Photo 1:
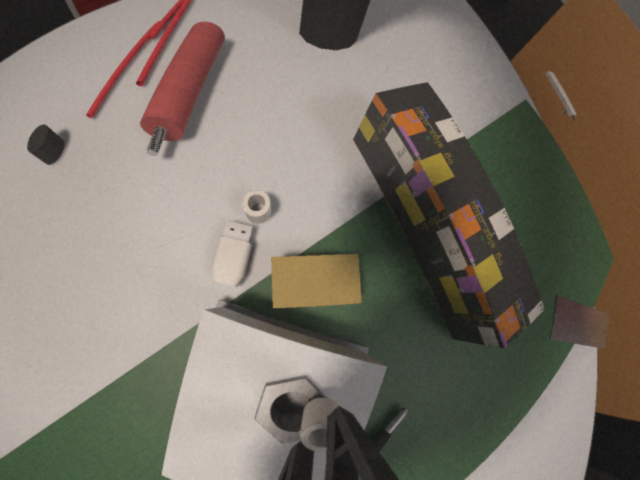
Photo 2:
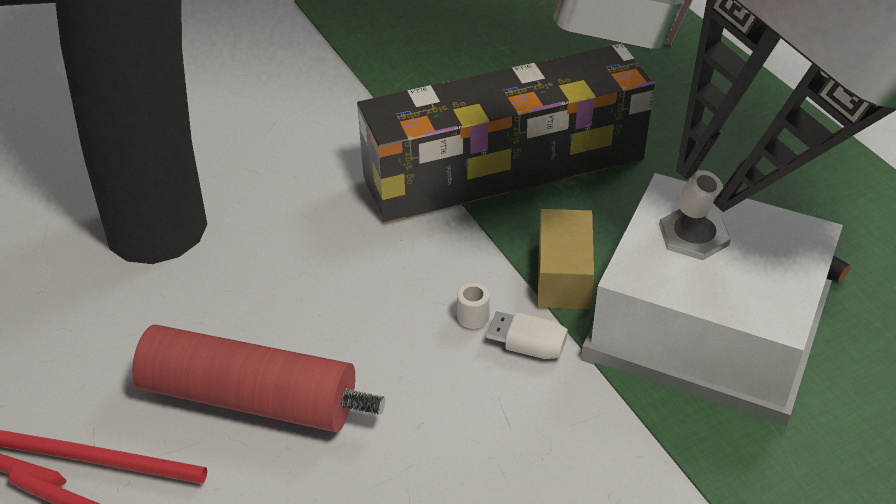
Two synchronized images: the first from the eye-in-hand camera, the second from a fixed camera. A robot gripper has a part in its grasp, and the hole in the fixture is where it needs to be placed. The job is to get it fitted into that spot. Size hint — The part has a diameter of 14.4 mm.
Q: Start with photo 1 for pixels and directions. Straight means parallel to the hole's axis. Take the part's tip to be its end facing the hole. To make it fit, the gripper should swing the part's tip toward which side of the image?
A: Left
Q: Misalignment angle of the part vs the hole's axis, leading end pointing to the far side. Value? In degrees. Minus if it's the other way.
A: -12
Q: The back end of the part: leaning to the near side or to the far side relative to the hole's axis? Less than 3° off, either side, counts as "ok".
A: Far side
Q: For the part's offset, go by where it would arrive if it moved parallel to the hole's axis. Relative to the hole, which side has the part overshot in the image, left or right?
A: Right
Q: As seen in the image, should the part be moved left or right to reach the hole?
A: Left
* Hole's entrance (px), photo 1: (293, 412)
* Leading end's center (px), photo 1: (323, 412)
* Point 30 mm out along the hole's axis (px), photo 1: (299, 450)
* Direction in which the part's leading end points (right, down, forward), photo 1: [0.04, -0.05, 1.00]
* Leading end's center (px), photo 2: (692, 204)
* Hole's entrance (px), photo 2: (695, 228)
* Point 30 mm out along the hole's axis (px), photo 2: (705, 175)
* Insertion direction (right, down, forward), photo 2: [0.01, 0.71, 0.71]
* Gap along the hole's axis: 4.1 mm
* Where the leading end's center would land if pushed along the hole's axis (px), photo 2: (691, 211)
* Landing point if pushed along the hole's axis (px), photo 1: (321, 408)
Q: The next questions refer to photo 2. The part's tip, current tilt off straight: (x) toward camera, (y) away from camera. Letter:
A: y
